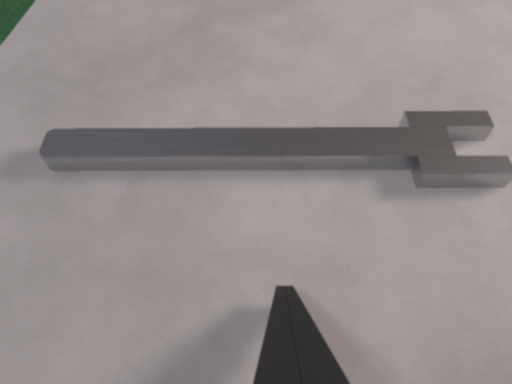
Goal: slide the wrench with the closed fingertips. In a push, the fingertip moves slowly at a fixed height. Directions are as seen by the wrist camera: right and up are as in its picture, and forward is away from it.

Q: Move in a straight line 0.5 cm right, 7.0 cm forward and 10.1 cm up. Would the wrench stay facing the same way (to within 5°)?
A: No

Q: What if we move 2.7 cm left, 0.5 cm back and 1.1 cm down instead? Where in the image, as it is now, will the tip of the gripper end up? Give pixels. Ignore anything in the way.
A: (209, 325)

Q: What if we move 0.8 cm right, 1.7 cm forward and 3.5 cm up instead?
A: (302, 195)
